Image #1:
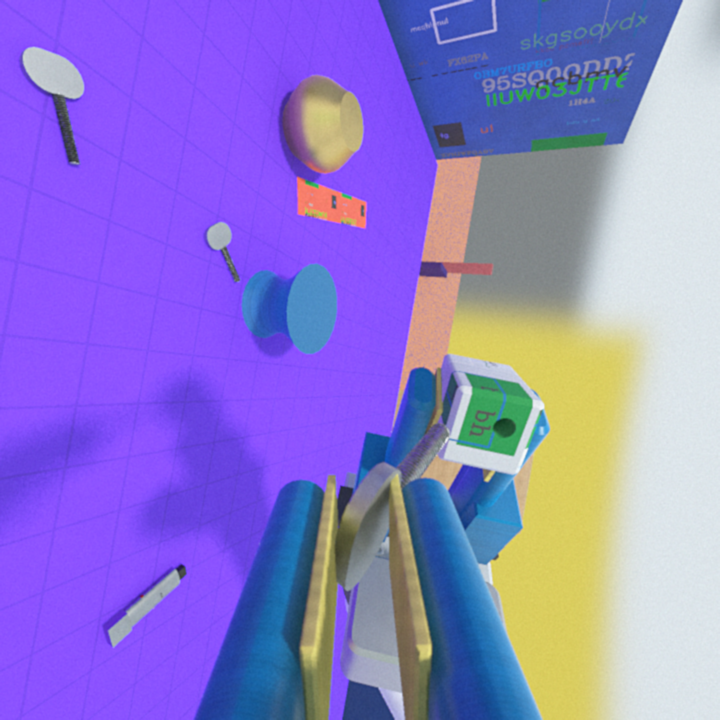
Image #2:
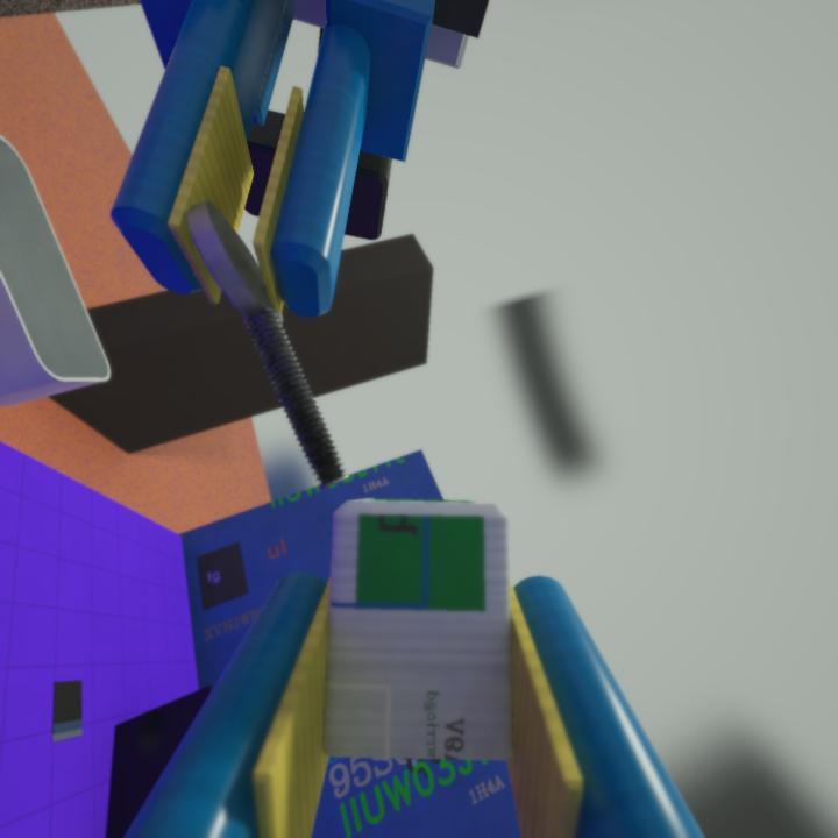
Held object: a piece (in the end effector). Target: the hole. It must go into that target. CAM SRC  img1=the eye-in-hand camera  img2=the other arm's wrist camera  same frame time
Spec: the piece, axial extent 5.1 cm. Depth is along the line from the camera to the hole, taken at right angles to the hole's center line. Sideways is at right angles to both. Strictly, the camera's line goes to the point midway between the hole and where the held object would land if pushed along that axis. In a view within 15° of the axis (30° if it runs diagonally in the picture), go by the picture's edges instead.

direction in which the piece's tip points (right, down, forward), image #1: [0.53, -0.28, 0.80]
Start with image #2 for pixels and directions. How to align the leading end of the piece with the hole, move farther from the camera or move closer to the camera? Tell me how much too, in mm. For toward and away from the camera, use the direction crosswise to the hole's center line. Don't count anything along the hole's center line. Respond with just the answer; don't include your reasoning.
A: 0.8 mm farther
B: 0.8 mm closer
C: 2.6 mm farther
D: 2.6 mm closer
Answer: C
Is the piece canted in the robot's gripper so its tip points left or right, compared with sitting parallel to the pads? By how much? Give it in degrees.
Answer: right, 32 degrees
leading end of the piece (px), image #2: (334, 483)
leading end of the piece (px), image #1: (440, 431)
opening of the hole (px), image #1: (504, 428)
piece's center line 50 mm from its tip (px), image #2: (223, 233)
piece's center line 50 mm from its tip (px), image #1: (344, 554)
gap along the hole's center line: 2.8 mm
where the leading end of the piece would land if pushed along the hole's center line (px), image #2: (333, 499)
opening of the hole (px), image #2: (439, 500)
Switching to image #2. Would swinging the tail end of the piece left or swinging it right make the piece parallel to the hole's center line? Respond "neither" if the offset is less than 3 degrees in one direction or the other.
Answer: right
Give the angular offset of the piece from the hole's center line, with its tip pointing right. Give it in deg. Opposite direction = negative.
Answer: +26
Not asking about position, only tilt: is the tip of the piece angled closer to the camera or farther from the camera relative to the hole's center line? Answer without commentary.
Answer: farther
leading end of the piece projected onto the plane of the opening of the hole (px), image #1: (439, 427)
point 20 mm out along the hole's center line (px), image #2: (440, 394)
